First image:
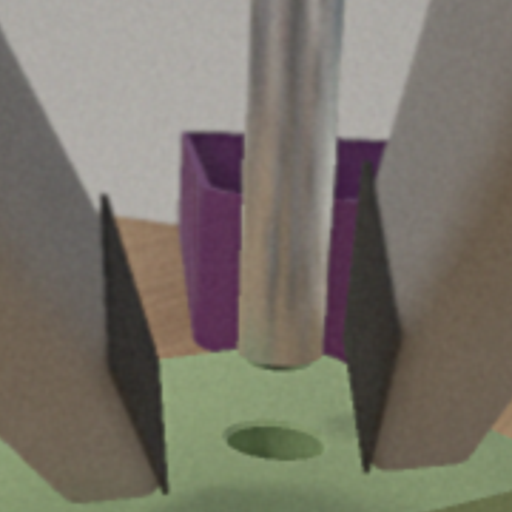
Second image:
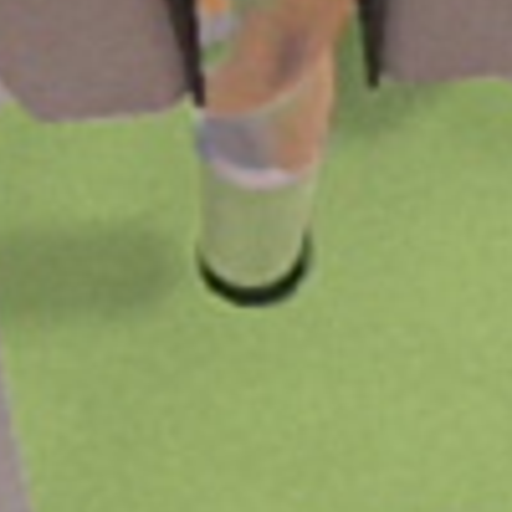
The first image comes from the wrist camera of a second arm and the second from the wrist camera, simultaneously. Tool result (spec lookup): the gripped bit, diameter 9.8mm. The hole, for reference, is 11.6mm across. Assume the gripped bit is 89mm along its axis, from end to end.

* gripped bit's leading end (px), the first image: (279, 360)
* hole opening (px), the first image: (275, 439)
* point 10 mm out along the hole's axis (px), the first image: (282, 358)
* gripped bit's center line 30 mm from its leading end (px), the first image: (292, 86)
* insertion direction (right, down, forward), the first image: [-0.05, 0.93, 0.36]
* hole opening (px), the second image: (252, 250)
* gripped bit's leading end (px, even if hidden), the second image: (250, 238)
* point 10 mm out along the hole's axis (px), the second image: (249, 229)
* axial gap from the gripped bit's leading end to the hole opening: 9.5 mm
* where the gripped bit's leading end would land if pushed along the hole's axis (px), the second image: (252, 258)
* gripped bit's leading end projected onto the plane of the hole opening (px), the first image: (273, 436)
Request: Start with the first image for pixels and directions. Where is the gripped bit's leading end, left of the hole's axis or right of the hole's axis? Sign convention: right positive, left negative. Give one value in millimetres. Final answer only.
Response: -0.4
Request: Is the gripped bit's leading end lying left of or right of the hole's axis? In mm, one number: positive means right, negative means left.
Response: -0.4
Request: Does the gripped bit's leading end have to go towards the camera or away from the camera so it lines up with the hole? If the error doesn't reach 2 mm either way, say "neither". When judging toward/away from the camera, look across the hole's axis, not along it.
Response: neither
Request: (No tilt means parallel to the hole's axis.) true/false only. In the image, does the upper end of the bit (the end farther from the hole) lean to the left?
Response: true
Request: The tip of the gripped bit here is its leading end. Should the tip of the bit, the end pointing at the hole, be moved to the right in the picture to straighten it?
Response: No
